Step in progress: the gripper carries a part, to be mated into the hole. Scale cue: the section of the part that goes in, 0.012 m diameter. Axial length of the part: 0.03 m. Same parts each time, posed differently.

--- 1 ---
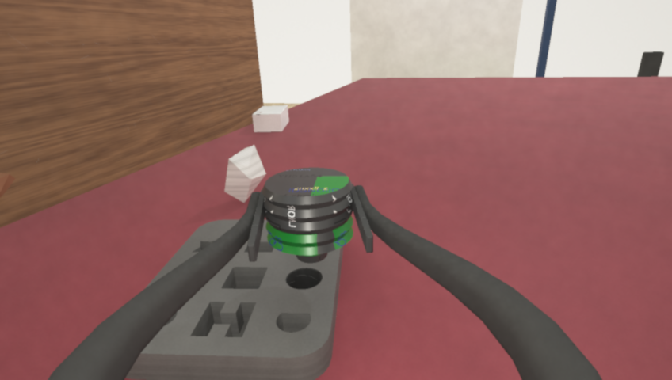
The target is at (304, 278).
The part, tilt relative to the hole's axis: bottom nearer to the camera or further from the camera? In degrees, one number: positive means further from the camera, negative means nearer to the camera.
0

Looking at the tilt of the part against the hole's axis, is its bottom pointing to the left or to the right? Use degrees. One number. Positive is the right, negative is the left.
0
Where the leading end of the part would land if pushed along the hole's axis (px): (313, 280)

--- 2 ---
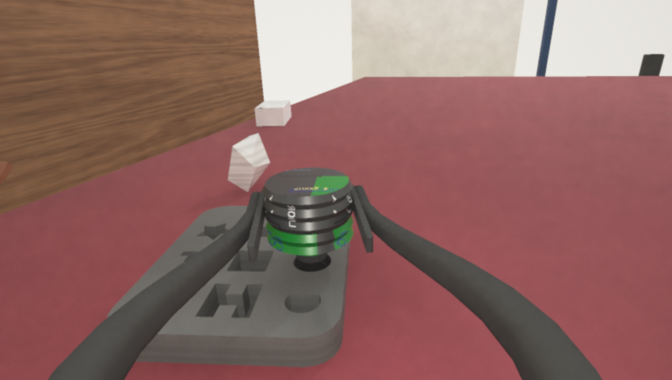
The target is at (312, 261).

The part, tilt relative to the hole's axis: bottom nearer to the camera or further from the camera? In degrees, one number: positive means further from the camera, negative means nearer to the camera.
0

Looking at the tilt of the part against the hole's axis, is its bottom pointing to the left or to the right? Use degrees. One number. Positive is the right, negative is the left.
0
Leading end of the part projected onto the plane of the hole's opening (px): (312, 261)

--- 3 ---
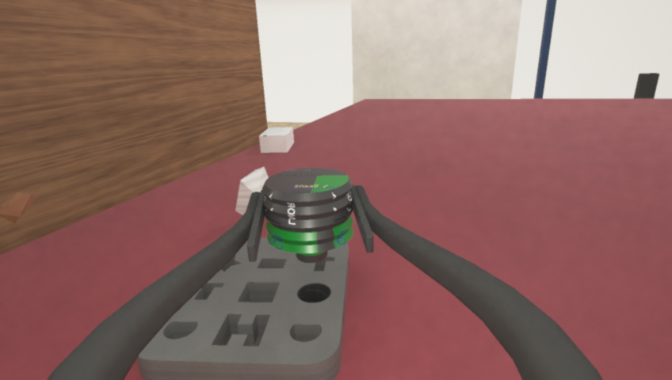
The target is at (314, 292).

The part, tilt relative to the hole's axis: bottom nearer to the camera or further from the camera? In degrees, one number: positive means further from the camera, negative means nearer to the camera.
0

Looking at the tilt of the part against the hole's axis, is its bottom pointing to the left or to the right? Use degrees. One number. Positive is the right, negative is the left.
0
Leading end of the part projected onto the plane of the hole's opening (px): (315, 308)

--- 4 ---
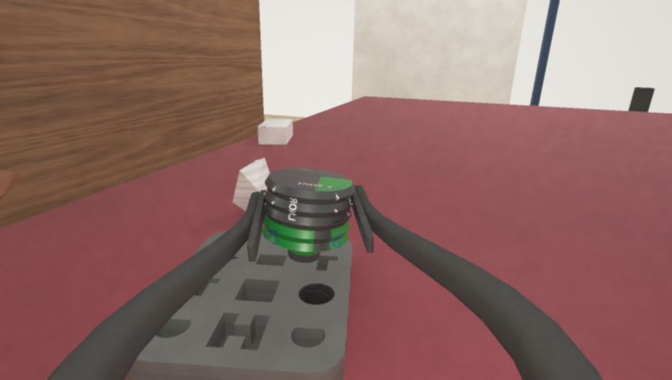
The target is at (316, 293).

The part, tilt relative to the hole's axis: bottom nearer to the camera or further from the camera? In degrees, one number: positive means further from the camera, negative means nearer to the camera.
-3

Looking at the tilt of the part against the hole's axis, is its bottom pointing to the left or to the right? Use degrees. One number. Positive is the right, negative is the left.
-5
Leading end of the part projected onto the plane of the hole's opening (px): (303, 298)

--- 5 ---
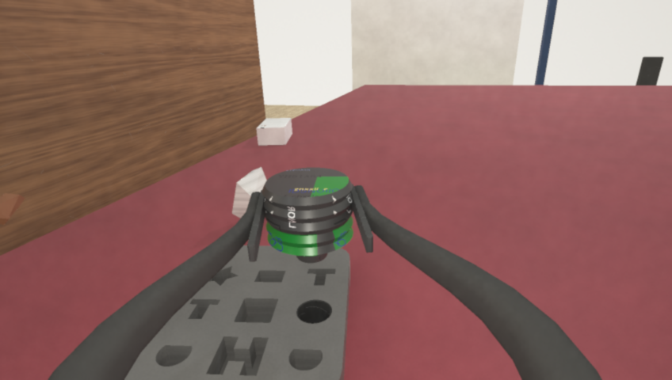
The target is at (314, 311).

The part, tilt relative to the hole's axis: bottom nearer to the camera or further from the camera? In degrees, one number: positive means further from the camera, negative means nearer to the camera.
0

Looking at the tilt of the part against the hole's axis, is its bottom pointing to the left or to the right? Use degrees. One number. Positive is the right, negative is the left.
0
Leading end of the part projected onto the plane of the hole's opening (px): (315, 311)

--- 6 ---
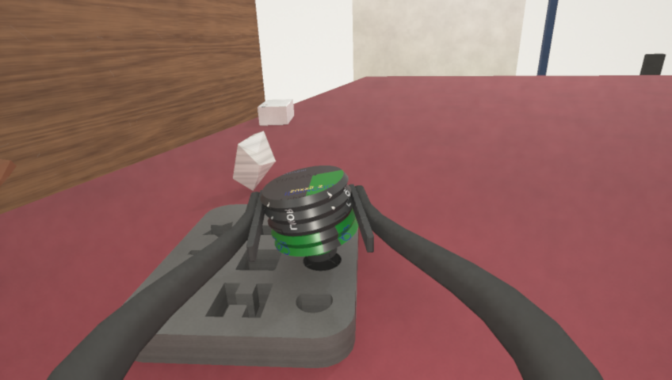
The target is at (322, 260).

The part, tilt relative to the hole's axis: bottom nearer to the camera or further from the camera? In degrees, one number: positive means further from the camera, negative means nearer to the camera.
0

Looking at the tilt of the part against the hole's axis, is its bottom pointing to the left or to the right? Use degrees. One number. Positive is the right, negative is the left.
10
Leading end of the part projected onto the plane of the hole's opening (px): (322, 256)

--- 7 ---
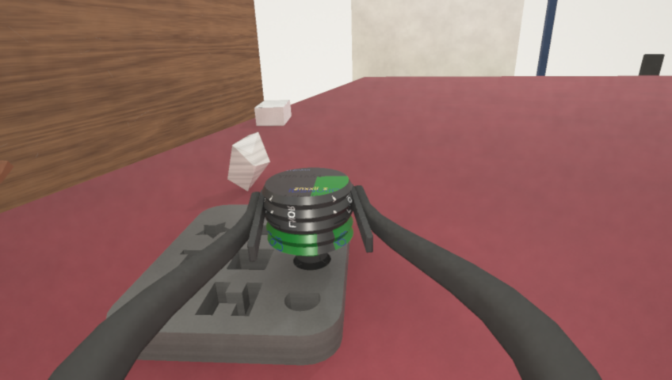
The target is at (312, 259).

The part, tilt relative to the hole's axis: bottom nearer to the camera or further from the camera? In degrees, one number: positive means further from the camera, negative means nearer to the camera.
0

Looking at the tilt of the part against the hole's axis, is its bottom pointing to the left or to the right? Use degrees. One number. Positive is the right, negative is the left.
0
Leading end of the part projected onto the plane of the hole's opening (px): (312, 259)

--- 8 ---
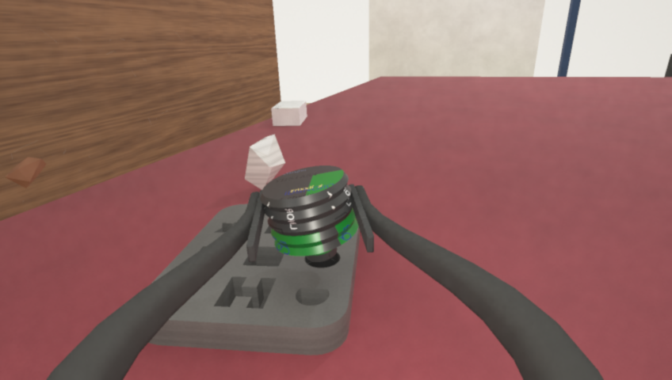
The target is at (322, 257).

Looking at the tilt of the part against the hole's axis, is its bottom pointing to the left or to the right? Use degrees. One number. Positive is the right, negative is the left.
10
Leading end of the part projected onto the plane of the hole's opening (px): (322, 269)
